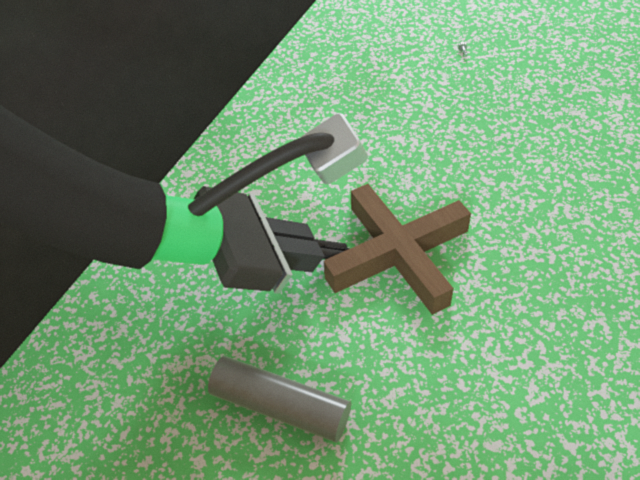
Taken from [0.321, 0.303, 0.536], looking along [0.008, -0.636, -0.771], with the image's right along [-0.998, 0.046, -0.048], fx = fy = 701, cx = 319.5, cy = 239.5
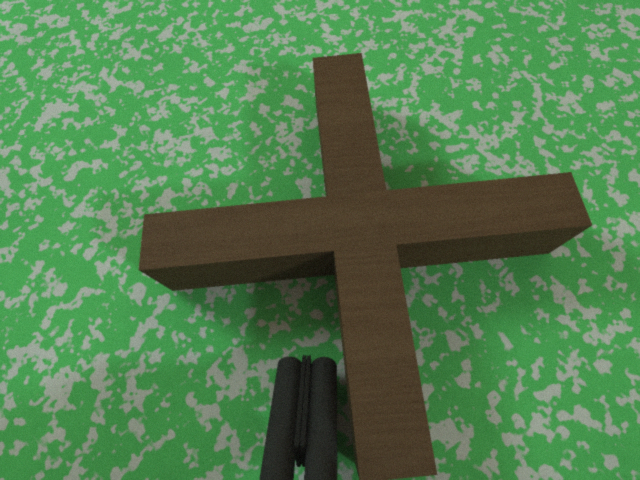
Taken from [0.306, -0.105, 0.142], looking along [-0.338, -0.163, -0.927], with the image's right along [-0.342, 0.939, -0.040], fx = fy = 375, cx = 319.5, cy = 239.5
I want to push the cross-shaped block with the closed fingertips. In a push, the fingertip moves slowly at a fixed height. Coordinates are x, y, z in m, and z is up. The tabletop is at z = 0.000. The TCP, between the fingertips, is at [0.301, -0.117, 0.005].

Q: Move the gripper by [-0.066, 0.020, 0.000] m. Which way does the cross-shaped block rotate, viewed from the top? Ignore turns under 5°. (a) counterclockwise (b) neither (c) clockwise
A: a
